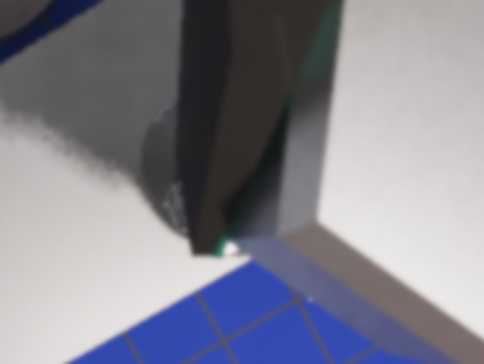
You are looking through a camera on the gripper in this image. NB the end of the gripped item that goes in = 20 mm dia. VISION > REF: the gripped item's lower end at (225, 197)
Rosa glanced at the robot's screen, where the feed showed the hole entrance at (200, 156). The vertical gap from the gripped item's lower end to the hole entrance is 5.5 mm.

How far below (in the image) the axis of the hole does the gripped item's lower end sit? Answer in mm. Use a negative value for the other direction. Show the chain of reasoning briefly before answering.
Tip at (225, 197), hole at (200, 156)
Gap along the axis ≈ 5.5 mm
Pushed straight in, it lands at (218, 199)
Its miss has a component of 43.2 px toward the bottom of the picture
Scale that way ≈ 5.99 px/mm
Offset = 43.2 / 5.99 = 7.2 mm
Answer: +7.2
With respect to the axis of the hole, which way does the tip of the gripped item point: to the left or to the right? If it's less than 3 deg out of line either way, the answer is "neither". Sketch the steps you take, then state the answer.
Tip at (225, 197)
50 mm back along its center line: (363, 159)
If it were straight, that would be at (342, 156)
The difference has a component of 21.1 px to the right
At about 10.28 px/mm, that's 21.1 / 10.28 = 2.1 mm
Its tail end leans asin(2.1 / 50) = 2° that way, so its tip points to the left
Answer: neither
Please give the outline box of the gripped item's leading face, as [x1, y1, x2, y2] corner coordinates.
[171, 140, 280, 252]
